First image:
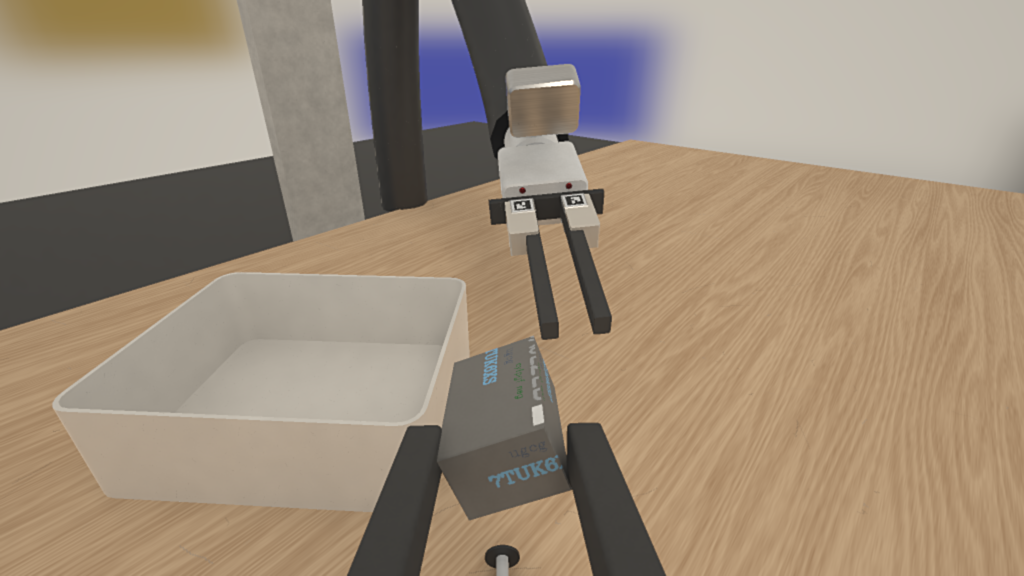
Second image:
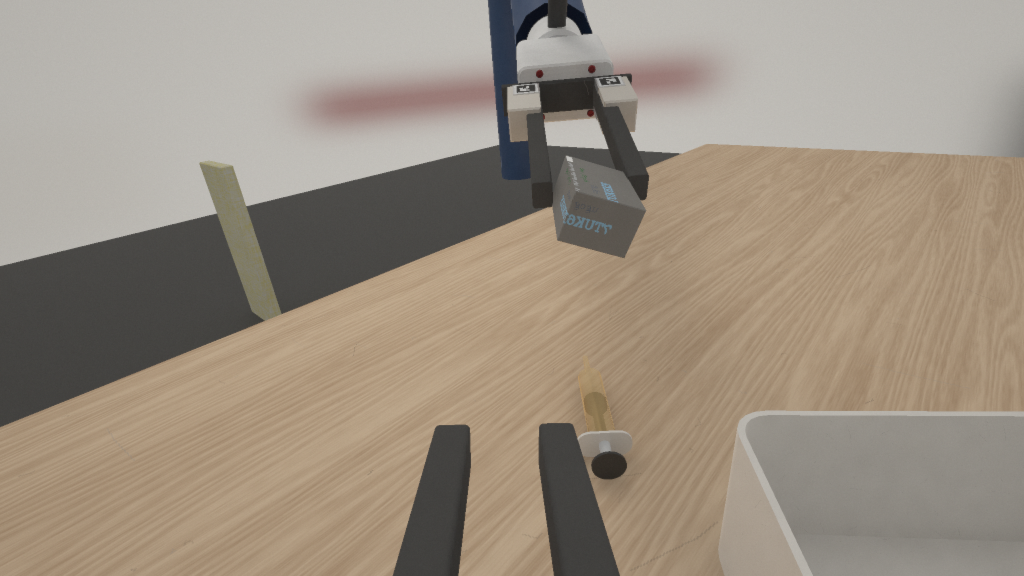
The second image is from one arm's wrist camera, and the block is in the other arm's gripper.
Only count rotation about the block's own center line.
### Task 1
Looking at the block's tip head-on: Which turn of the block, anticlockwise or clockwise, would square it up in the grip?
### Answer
anticlockwise
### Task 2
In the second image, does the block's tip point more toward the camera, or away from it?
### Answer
toward
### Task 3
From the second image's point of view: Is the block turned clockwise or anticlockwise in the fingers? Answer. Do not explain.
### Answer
clockwise
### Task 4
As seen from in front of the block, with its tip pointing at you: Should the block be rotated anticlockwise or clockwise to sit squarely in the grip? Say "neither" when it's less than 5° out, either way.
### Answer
anticlockwise
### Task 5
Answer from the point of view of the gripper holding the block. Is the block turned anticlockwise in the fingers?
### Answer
yes
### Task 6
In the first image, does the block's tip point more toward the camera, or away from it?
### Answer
away
